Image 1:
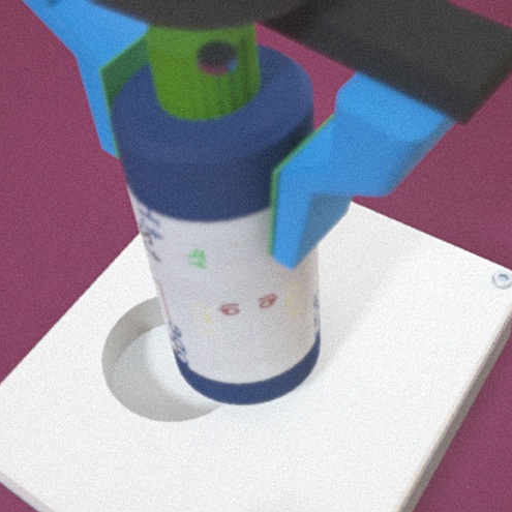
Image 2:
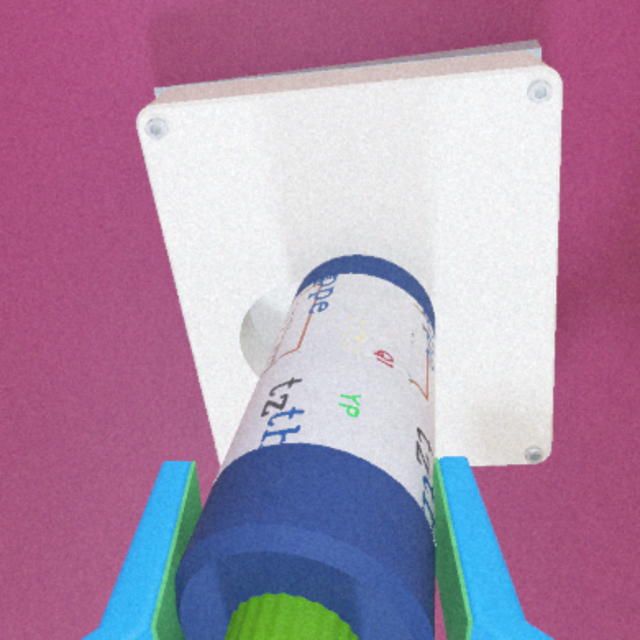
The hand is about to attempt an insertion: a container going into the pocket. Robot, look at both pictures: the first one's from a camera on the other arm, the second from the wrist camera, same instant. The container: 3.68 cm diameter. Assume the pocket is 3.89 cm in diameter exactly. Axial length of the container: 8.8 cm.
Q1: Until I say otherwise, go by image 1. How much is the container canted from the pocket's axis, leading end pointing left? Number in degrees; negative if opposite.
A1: -3.2
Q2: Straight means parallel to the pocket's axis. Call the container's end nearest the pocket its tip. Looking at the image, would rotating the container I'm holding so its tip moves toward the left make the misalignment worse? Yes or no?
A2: No
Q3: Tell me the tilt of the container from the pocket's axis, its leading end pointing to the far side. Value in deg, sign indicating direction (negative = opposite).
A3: -7.4
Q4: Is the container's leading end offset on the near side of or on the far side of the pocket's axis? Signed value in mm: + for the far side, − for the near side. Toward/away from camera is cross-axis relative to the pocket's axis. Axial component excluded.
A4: -2.5
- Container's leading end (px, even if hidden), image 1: (247, 349)
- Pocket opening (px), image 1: (175, 353)
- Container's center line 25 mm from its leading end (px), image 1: (237, 282)
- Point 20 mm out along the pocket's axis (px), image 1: (166, 311)
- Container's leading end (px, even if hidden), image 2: (363, 314)
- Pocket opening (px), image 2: (309, 342)
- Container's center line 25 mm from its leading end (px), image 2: (350, 380)
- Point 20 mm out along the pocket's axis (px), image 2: (303, 399)
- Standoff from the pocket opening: 2.4 mm
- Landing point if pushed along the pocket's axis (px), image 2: (363, 308)
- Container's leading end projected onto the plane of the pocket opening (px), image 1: (247, 353)
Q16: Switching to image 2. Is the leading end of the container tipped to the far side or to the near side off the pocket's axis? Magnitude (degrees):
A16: Far side, 2.3°
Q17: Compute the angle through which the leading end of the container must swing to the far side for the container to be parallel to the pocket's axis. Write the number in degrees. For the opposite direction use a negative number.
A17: -2.3
